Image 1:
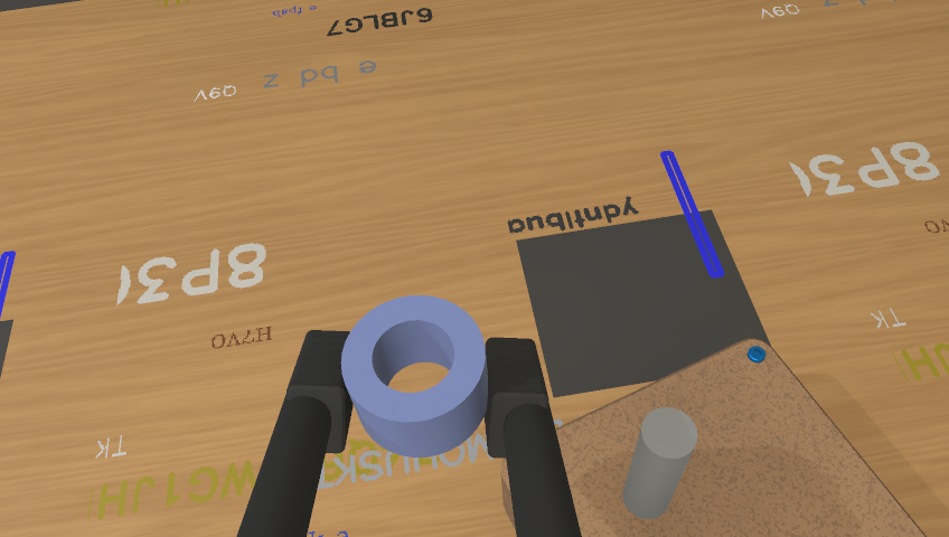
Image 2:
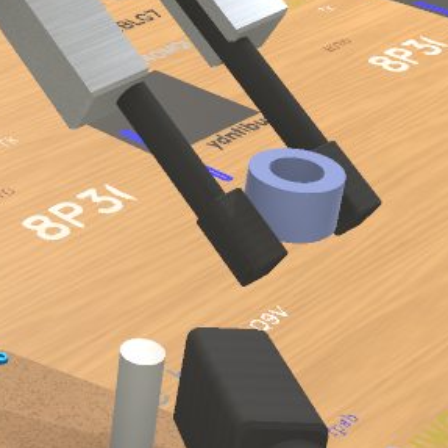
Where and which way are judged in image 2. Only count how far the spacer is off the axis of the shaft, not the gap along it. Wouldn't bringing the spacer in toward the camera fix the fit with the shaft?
Yes

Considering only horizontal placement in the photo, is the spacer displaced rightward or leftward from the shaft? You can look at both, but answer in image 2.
It's displaced rightward.

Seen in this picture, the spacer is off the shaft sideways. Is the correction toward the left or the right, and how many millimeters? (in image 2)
Toward the left, 28.4 mm

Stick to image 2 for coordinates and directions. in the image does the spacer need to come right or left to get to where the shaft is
left
